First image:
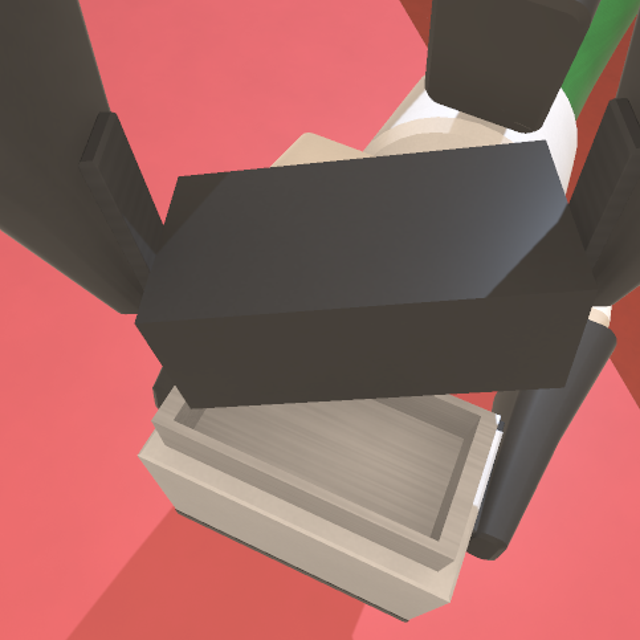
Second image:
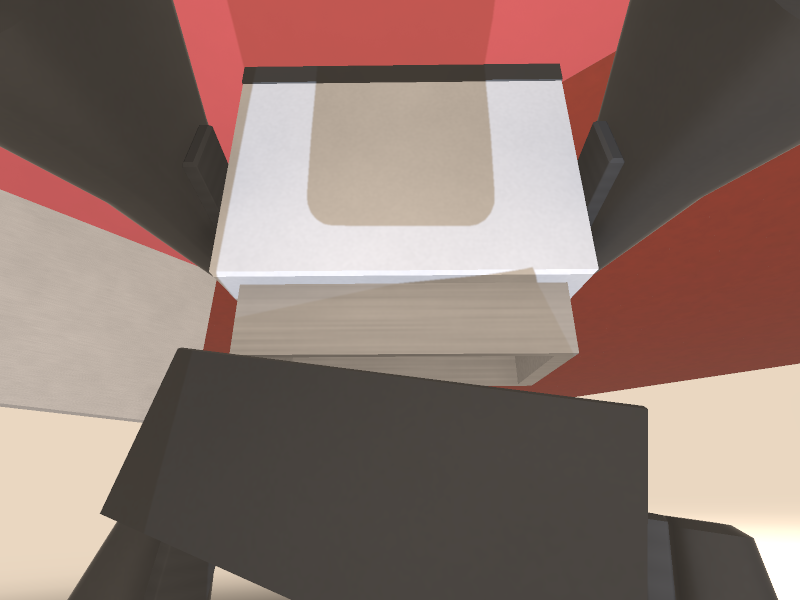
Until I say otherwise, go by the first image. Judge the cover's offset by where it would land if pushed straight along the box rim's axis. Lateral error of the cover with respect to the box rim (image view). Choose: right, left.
Right
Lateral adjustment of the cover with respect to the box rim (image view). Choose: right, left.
Left
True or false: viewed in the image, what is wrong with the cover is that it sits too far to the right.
True
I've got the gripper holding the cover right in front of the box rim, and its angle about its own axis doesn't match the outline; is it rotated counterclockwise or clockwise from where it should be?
It's rotated 23° counterclockwise from where it should be.
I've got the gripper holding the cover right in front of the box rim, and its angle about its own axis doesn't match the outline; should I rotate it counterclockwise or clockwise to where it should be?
Rotate it 23° clockwise.
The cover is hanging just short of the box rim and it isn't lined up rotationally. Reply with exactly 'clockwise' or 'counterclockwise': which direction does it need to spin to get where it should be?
clockwise
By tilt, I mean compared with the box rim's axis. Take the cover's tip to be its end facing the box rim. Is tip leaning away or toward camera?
toward
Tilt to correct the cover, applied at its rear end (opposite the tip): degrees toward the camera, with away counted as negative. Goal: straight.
5°
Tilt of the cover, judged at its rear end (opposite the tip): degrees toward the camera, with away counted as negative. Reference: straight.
-5°
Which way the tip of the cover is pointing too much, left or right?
It points too much to the right.
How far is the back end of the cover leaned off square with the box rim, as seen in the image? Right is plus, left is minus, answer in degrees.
-13°
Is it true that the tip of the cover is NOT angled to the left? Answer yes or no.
yes
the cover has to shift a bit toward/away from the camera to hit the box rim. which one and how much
toward, 15 mm
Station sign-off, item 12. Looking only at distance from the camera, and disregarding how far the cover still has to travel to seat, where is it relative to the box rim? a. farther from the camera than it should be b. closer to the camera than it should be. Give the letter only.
a
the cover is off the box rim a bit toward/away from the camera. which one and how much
away, 15 mm
